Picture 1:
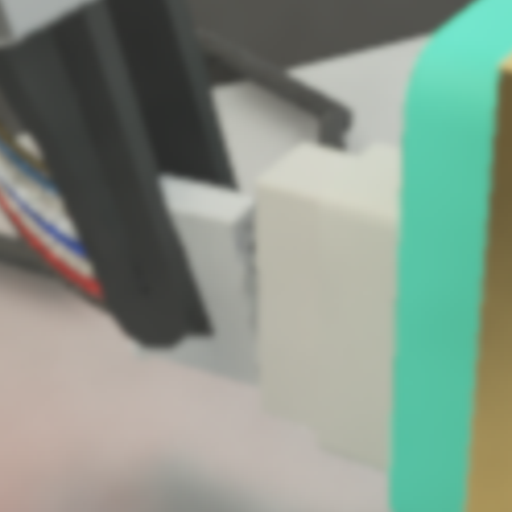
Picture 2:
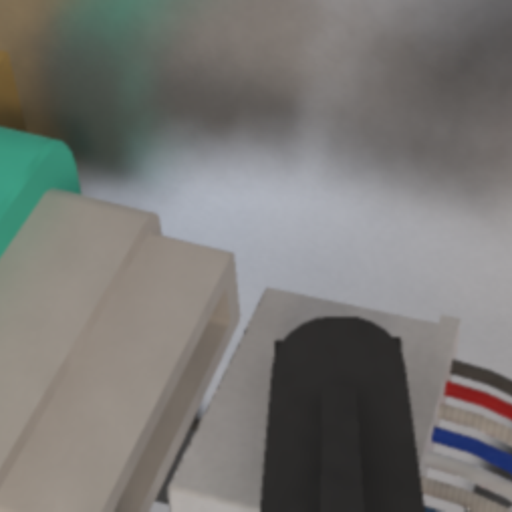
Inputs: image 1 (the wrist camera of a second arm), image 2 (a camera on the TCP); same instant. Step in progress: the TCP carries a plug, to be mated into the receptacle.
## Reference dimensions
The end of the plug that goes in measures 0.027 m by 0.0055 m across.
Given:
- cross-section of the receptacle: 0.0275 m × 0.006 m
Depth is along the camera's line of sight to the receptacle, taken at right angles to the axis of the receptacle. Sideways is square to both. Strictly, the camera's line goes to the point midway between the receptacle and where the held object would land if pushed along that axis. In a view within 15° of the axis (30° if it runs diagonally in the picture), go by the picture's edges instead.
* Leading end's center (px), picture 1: (261, 297)
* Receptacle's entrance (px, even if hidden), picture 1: (282, 281)
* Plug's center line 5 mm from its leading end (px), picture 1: (226, 288)
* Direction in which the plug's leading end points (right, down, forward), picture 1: [0.84, 0.24, -0.49]
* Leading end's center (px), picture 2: (221, 397)
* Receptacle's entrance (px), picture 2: (173, 415)
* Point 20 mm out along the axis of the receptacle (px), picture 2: (376, 473)
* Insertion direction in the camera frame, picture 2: [-0.95, -0.19, 0.25]
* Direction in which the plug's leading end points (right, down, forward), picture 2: [-0.96, -0.16, 0.22]
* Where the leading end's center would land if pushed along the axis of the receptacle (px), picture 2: (189, 388)
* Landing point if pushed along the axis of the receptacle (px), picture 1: (284, 304)
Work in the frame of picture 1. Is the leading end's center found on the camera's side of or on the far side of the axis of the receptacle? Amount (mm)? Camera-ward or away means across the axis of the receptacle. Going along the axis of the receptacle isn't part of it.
Far side, 2.6 mm
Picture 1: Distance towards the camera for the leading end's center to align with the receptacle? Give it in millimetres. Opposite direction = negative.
+2.6
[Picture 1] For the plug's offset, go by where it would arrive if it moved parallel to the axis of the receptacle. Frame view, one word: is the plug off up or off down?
down
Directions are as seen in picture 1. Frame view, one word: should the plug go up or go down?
up
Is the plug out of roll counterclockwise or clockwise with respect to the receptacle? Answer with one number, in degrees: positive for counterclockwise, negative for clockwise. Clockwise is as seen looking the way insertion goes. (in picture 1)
-9.5
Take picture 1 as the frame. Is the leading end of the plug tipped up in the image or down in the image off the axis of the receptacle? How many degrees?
Up, 2.1 deg
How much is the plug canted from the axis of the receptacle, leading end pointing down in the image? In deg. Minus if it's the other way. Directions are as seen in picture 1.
-2.1
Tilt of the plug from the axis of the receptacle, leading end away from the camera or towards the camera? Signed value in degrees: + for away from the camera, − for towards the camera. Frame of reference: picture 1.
-1.3
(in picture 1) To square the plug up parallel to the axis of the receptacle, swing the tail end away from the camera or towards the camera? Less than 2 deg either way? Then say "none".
none
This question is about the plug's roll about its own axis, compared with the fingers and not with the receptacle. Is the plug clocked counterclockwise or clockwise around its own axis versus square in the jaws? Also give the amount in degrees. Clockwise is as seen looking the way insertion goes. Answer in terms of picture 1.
Clockwise, 9.5 deg
